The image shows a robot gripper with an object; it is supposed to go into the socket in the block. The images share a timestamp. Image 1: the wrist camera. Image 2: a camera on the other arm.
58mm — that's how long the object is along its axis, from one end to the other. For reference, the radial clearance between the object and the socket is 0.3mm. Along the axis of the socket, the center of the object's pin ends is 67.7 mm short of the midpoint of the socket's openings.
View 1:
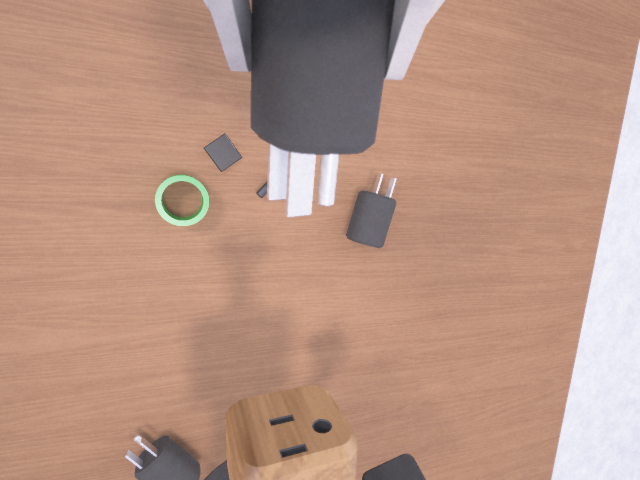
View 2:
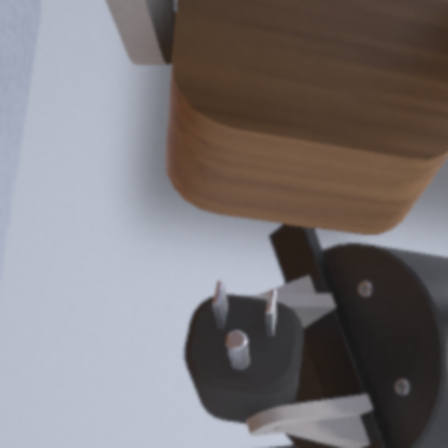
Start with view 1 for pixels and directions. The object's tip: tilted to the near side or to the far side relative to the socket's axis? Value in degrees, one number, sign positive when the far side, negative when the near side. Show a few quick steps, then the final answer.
If it were straight, the object would be seen about 81° from end-on
It's seen about 71° from end-on
Its rear end leans 81 - 71 = 10° to the near side, so its tip points to the far side
So: 10
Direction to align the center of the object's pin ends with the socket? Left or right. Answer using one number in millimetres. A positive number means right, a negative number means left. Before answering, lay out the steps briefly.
Tip at (305, 205), socket at (303, 430)
Gap along the axis ≈ 67.7 mm
Pushed straight in, it lands at (300, 423)
Its miss has a component of 4.0 px left
Scale that way ≈ 3.28 px/mm
Offset = 4.0 / 3.28 = 1.2 mm
So: 1.2
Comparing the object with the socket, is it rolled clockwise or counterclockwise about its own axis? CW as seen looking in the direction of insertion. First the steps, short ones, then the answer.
Across its tip, its midline runs from (276, 208) to (332, 203)
Matched to the socket, that would run from (275, 207) to (334, 204)
So it's rolled about 8° counterclockwise
So: Counterclockwise
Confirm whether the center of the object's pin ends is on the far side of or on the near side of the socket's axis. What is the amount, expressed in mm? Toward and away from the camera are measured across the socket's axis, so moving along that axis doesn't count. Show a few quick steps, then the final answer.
View 1: tip at (305, 205), socket at (303, 430)
View 2: tip at (241, 316), socket at (329, 143)
Let g be the gap along the axis, d the offset away from view 1's camera, and s the offset to the right in view 1
s ≈ -1.2 mm
In view 1 it looks 53.0 mm out along the axis: 0.75 g + 0.66 d = 53.0
In view 2 it looks -3.1 mm across the axis (right is positive): -0.78 d + 0.62 s = -3.1
Solving: g = 68.0 mm, d = 3.0 mm
So: 3.0 mm to the far side
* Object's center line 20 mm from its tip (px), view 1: (311, 128)
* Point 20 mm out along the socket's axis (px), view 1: (305, 371)
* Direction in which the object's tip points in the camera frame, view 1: [-0.09, 0.91, 0.41]
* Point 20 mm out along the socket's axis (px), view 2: (299, 214)
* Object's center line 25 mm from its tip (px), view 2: (245, 351)
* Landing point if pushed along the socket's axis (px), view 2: (307, 138)
